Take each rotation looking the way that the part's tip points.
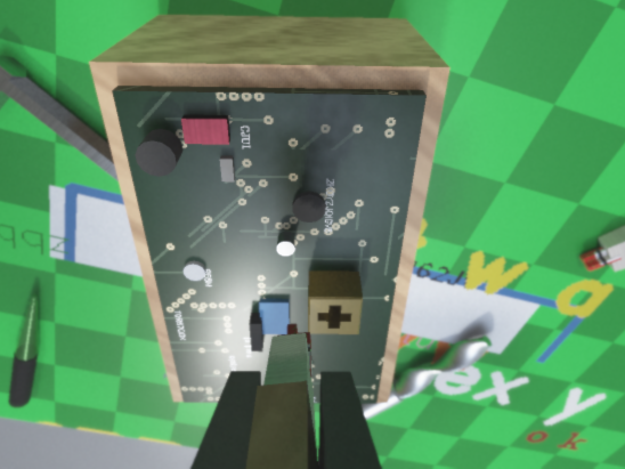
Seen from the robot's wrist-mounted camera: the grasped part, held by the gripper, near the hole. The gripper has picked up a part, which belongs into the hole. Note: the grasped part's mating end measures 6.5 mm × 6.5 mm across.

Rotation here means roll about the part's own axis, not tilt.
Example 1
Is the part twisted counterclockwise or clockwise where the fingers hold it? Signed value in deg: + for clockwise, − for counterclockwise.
-7
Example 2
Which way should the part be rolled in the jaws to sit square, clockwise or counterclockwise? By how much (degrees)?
clockwise, 7 degrees
